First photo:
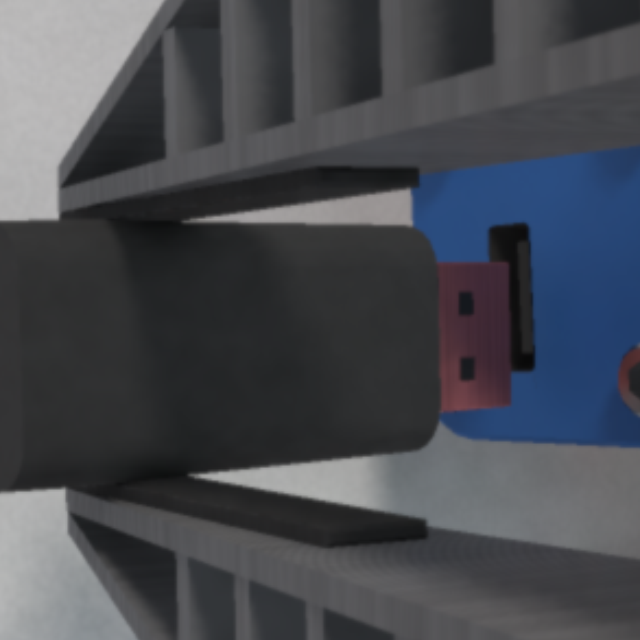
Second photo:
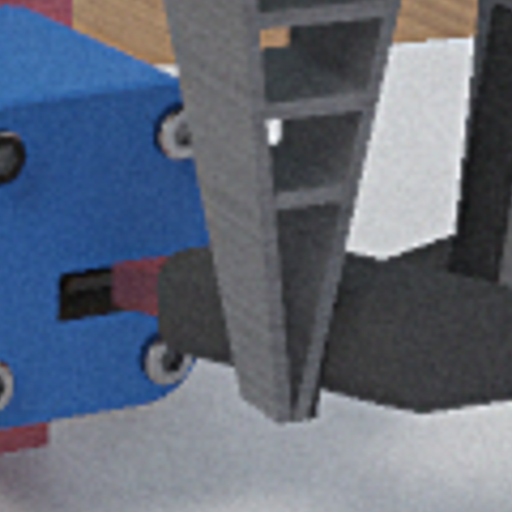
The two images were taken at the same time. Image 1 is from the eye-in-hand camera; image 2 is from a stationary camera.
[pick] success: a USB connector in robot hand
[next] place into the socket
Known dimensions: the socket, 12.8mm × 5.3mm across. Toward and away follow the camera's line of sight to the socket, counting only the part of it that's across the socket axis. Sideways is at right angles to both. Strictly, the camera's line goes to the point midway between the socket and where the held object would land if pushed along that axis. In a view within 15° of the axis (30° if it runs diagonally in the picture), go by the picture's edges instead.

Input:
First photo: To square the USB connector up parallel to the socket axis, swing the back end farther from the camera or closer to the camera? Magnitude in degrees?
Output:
10 degrees farther
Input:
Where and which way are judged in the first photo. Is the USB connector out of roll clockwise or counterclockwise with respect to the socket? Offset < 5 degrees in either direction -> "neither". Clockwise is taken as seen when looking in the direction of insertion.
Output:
neither
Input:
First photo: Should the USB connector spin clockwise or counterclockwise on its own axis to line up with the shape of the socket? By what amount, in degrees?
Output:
1 degree counterclockwise
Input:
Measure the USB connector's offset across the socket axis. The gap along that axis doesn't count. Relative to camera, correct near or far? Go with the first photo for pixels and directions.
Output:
Far
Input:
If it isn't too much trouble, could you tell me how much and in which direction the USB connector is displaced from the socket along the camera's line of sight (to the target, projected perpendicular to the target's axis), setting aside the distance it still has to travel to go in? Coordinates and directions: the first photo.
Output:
2 mm toward the camera
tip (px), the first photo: [490, 334]
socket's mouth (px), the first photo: [511, 298]
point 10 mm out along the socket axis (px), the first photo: [419, 301]
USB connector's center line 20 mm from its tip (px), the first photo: [321, 341]
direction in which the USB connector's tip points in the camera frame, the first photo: [0.78, -0.04, 0.62]
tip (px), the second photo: [160, 277]
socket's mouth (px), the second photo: [110, 290]
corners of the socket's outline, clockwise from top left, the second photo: [58, 273], [163, 257], [160, 306], [56, 323]
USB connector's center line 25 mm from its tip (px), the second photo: [304, 312]
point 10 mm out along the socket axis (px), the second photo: [165, 319]
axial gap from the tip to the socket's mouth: 5 mm
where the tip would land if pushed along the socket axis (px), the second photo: [135, 264]
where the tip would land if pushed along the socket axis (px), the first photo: [531, 332]
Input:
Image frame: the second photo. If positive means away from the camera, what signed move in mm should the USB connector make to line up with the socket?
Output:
-1 mm
